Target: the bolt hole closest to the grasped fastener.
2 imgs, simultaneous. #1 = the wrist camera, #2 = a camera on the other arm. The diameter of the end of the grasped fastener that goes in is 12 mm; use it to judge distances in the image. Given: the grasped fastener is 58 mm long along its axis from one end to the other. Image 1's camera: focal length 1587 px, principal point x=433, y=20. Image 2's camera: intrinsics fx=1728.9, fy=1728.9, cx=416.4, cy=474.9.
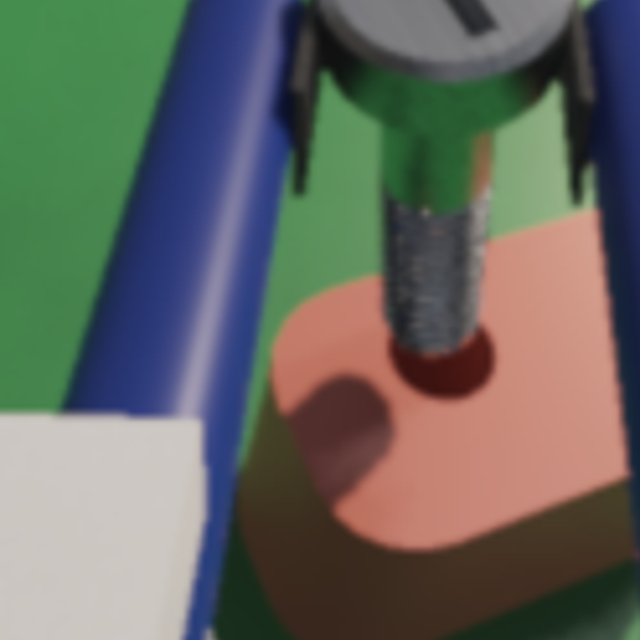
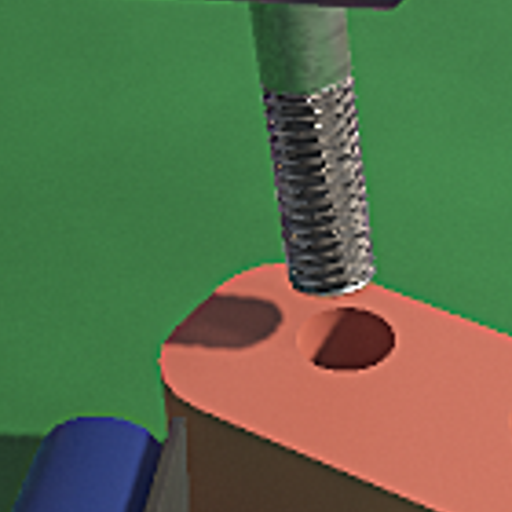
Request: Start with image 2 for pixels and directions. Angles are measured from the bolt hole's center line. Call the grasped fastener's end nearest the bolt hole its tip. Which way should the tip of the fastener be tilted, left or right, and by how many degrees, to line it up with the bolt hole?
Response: Left, 6 degrees
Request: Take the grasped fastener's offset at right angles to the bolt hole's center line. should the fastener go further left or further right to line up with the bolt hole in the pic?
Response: further right
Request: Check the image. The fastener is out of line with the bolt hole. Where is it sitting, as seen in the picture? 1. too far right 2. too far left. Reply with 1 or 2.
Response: 2
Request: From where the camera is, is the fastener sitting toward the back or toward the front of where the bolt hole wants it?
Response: back
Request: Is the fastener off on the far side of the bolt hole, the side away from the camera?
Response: Yes
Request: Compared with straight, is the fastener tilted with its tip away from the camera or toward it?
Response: It's tilted with its tip toward the camera.
